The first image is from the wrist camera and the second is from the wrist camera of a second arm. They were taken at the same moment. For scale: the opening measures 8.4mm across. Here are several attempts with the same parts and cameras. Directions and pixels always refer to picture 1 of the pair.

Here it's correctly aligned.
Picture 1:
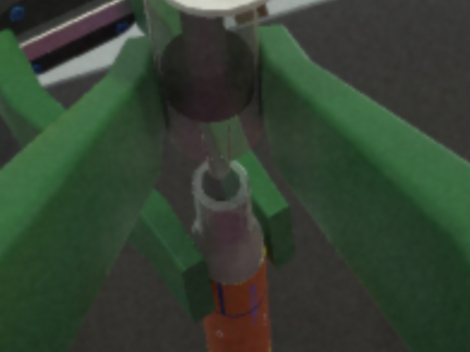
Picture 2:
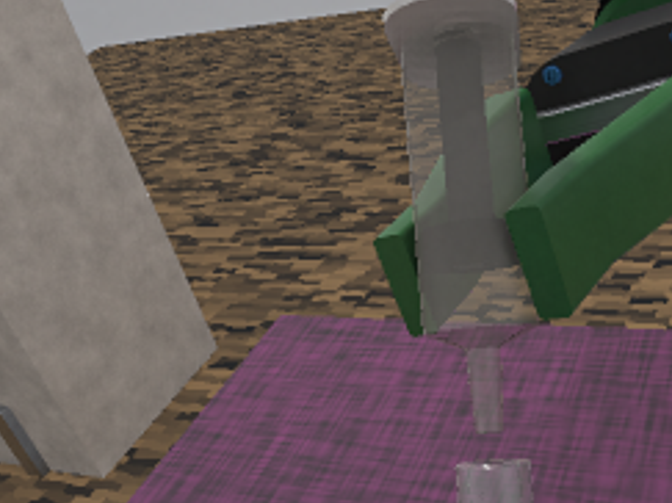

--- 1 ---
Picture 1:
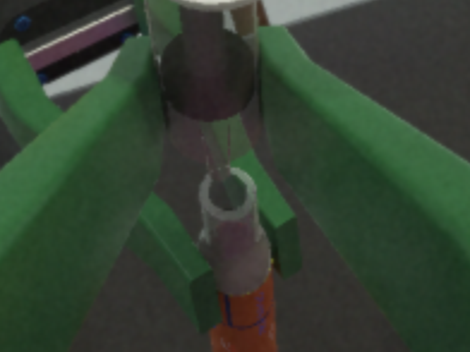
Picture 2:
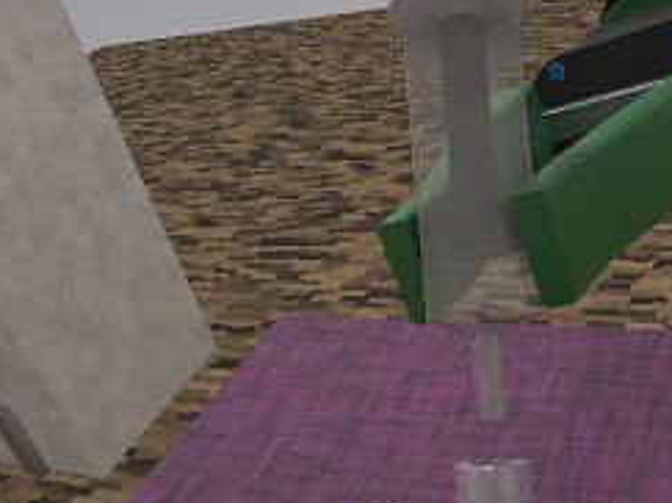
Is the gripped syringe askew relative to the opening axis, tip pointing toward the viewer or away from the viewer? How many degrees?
0°
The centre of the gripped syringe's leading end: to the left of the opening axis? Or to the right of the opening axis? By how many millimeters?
left, 1 mm
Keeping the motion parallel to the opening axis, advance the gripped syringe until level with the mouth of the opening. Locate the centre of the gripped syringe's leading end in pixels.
(221, 189)
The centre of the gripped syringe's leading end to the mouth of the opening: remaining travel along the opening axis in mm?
7 mm

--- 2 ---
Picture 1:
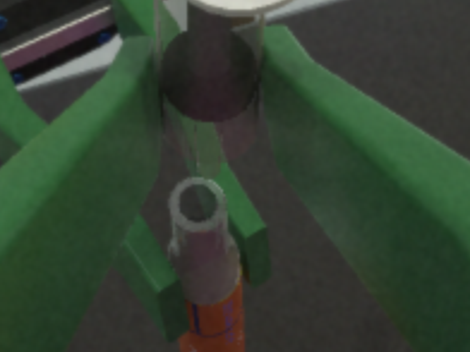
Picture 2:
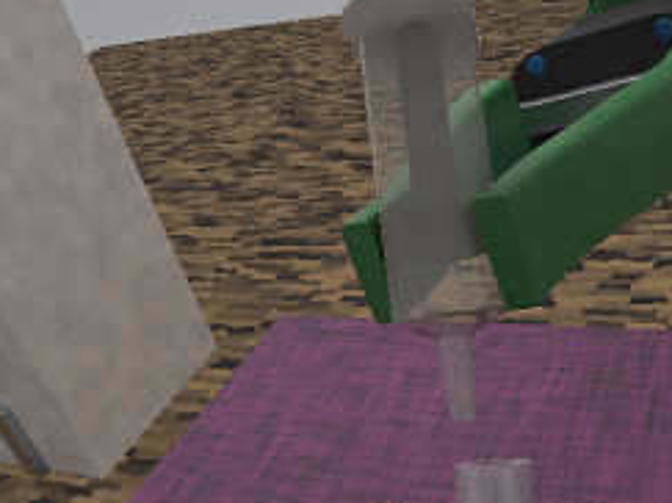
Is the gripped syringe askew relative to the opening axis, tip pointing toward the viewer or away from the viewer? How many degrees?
0°
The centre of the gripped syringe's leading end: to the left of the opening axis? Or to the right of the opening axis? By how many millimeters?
right, 3 mm
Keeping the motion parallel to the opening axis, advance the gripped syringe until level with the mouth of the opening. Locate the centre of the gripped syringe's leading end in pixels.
(210, 188)
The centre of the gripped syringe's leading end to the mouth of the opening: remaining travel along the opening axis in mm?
7 mm
